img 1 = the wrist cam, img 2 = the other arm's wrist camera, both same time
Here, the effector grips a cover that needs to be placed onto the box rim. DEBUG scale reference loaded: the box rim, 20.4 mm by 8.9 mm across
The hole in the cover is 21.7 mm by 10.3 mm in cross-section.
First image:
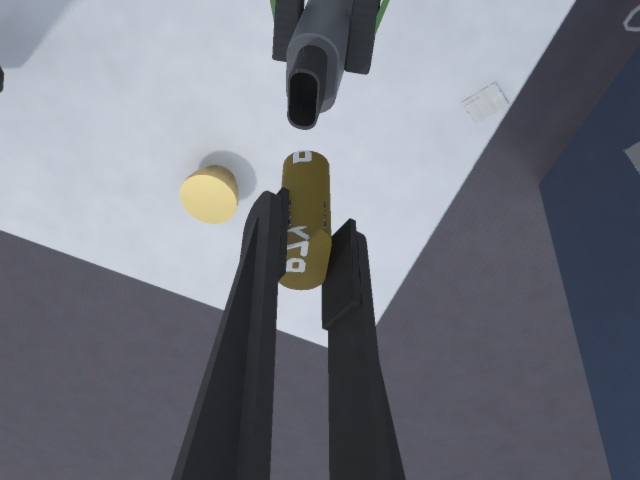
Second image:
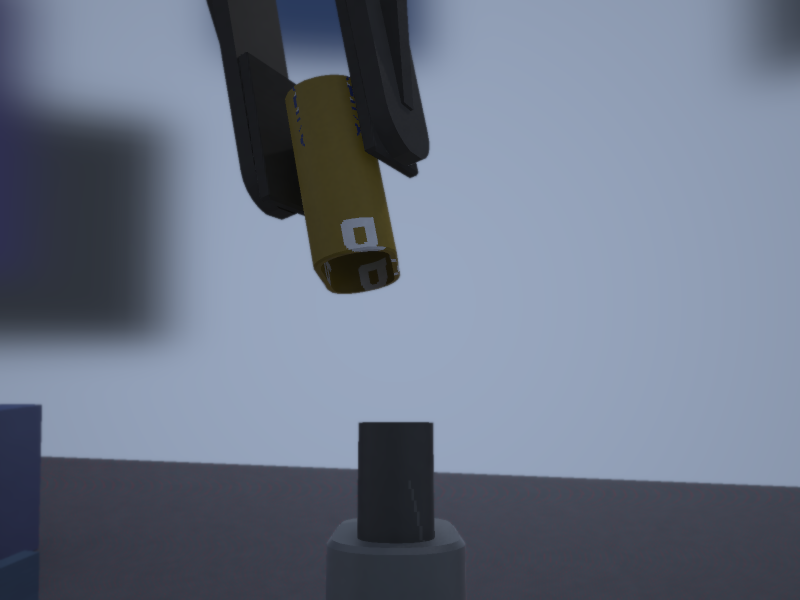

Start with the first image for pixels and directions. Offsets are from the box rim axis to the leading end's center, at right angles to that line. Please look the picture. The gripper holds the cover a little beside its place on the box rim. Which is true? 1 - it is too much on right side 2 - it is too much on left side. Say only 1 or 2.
1

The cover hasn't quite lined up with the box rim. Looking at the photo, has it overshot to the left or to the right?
It has overshot to the right.

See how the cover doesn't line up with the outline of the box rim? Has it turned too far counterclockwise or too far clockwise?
clockwise

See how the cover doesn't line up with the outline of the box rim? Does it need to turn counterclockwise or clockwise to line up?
counterclockwise

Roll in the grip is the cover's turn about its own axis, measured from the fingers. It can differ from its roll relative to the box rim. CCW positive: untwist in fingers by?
-27°

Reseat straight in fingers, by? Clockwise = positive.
+27°

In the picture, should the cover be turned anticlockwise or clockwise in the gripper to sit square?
clockwise

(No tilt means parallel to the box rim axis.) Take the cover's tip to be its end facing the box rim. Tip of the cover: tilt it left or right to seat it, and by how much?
Right by 11°

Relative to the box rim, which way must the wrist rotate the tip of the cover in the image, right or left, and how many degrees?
Right, 11 degrees

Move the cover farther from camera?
No

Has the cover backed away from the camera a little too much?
Yes

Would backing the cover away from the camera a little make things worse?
Yes
